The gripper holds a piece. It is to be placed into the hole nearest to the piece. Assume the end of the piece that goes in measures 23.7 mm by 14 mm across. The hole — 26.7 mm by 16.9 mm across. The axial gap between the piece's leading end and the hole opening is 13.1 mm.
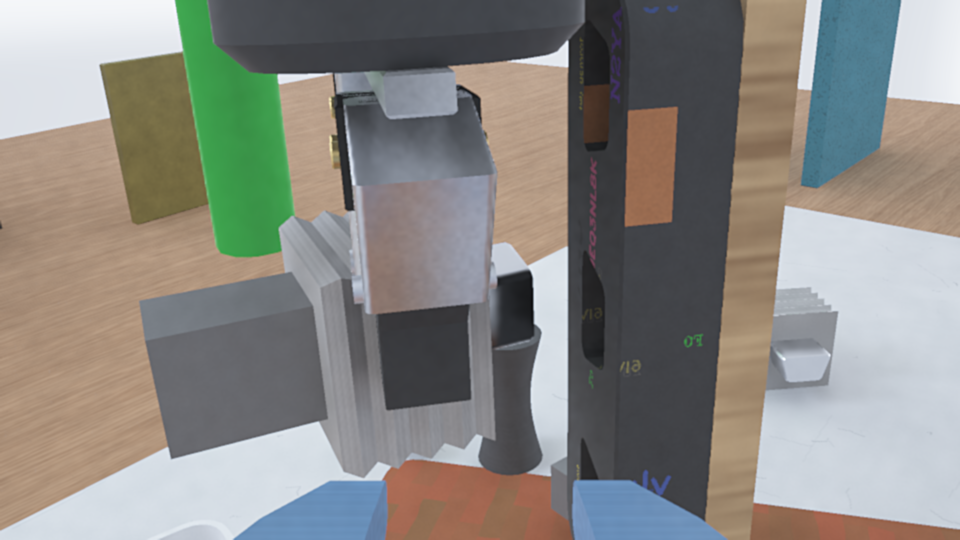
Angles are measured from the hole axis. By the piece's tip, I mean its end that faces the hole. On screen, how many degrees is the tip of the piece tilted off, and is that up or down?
6°, up

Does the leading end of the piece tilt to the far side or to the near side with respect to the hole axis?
far side

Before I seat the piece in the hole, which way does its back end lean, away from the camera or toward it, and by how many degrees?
Toward the camera, by 12 degrees.

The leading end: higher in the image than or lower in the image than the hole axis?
higher

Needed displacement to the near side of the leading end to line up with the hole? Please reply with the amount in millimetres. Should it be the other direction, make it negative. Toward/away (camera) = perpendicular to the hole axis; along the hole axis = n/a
+12

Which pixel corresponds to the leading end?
(521, 296)

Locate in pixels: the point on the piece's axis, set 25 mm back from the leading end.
(420, 319)

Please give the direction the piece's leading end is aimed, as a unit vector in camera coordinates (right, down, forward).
[0.91, -0.19, 0.36]

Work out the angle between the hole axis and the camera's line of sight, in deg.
74°

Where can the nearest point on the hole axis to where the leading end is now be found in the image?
(534, 322)
